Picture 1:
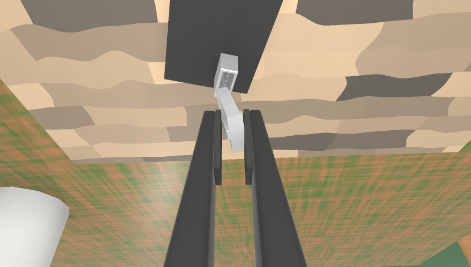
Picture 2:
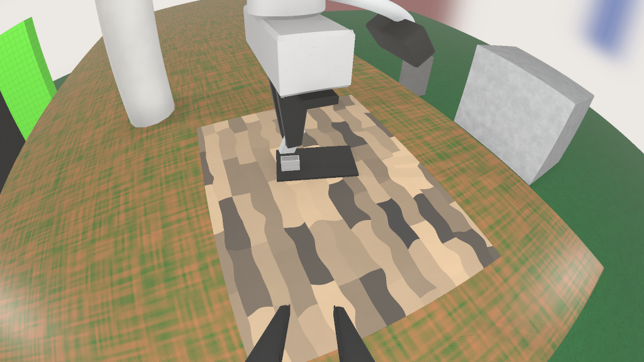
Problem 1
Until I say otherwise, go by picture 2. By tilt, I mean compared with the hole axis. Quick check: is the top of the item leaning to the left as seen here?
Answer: No.
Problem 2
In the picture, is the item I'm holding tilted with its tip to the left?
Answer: Yes
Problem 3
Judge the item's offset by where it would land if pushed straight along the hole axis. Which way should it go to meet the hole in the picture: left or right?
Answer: Right
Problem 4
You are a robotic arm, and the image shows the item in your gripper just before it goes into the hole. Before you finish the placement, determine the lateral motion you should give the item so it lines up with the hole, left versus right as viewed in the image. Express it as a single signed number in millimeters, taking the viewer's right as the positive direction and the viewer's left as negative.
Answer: +3.0 mm
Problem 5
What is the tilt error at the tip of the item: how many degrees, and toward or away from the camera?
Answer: 7° away from the camera
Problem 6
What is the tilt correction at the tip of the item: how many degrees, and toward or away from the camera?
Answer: 7° toward the camera
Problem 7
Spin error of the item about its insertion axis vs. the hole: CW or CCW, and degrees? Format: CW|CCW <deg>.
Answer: CCW 20
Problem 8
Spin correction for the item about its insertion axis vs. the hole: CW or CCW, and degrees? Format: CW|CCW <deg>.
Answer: CW 20
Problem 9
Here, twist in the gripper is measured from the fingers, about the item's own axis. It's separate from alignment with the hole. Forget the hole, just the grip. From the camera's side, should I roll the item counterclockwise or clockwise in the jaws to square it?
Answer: clockwise
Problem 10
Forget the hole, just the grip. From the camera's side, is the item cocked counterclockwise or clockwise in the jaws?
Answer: counterclockwise
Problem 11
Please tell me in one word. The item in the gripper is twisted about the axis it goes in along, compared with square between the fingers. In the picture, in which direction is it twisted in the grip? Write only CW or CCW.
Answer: CCW
